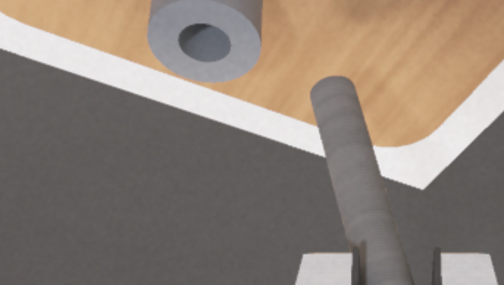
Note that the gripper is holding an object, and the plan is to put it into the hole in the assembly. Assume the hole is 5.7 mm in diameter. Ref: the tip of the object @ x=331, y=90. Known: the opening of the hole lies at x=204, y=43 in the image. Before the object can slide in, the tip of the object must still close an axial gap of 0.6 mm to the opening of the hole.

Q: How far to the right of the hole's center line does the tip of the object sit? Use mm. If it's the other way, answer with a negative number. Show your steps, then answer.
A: Tip at x=331, y=90, hole at x=204, y=43
Gap along the axis ≈ 0.6 mm
Pushed straight in, it lands at x=331, y=86
Its miss has a component of 128.3 px right
Scale that way ≈ 8.96 px/mm
Offset = 128.3 / 8.96 = 14.3 mm
Final answer: 14.3
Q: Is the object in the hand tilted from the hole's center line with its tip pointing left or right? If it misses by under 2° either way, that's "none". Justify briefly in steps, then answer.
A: Tip at x=331, y=90
20 mm back along its center line: x=369, y=225
If it were straight, that would be at x=333, y=233
The difference has a component of 35.2 px right
At about 9.44 px/mm, that's 35.2 / 9.44 = 3.7 mm
Its back end leans asin(3.7 / 20) = 11° that way, so its tip points left
Final answer: Left
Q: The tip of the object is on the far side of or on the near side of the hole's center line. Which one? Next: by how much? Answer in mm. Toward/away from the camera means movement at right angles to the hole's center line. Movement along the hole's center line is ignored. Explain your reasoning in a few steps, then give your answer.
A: Tip at x=331, y=90, hole at x=204, y=43
Gap along the axis ≈ 0.6 mm
Pushed straight in, it lands at x=331, y=86
Its miss has a component of 33.3 px to the far side
Scale that way ≈ 6.4 px/mm
Offset = 33.3 / 6.4 = 5.2 mm
Final answer: 5.2 mm to the far side
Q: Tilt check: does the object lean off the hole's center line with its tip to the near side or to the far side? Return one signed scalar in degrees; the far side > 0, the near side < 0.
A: 4
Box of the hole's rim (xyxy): [178, 23, 231, 62]
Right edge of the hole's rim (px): x=231, y=45
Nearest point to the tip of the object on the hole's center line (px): x=204, y=47
